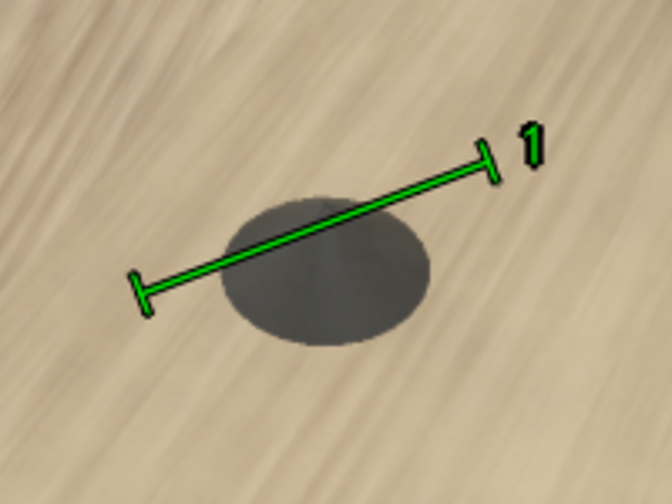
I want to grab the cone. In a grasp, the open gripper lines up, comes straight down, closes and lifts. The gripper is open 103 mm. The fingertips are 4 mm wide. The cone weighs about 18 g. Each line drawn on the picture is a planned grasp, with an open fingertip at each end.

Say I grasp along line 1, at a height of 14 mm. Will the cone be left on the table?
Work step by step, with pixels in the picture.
Open fingertips: (140, 294) and (488, 161)
Way in: clear.
The fingers overlap it by 9 mm from their tips.
They meet a corner or a slope.
That's too steep for friction to hold.
Answer: Yes.
